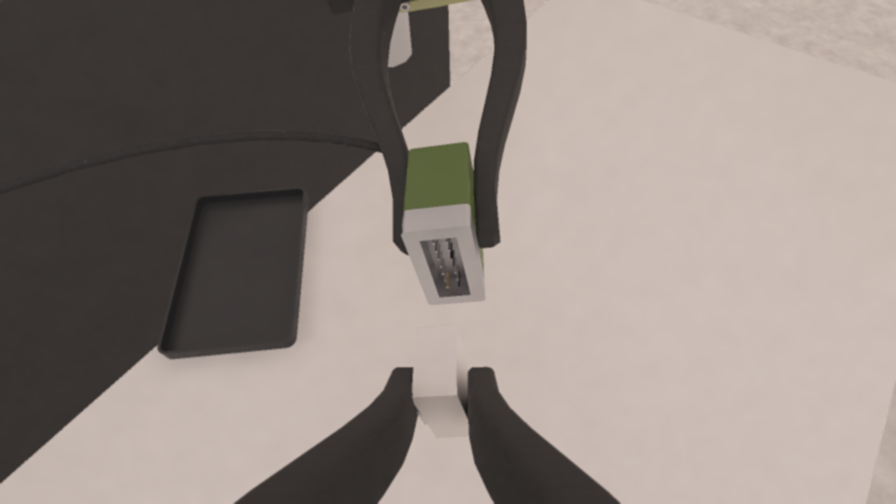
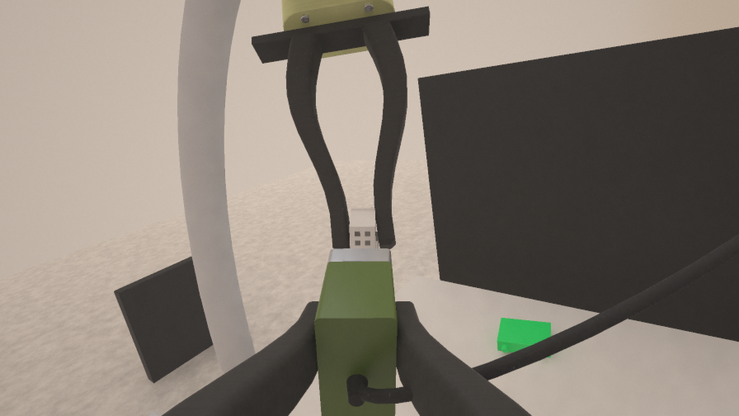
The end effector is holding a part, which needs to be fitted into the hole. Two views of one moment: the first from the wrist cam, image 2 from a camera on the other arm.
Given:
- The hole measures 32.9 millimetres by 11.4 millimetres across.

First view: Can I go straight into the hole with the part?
Yes. It's lined up and straight, so push it straight in.
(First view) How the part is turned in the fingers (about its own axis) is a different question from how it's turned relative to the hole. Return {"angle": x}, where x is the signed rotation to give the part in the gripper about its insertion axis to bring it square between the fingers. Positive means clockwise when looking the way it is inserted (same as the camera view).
{"angle": 8}
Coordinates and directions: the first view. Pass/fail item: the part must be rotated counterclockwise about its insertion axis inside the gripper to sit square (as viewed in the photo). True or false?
False
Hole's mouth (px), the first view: [447, 270]
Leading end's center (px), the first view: [446, 351]
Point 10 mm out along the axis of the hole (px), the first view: [446, 296]
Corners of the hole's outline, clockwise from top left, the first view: [419, 241], [456, 237], [470, 295], [439, 297]
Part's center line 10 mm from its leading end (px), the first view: [446, 384]
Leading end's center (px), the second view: [362, 260]
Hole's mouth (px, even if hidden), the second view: [361, 300]
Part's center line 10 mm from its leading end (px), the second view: [363, 249]
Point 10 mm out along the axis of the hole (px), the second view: [362, 285]
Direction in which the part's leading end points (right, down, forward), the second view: [-0.01, 0.37, -0.93]
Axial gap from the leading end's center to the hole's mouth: 29 mm
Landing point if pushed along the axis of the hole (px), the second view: [360, 300]
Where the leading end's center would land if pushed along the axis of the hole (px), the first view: [447, 269]
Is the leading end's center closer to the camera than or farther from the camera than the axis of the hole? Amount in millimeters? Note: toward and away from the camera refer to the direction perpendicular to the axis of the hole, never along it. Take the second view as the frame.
0 mm
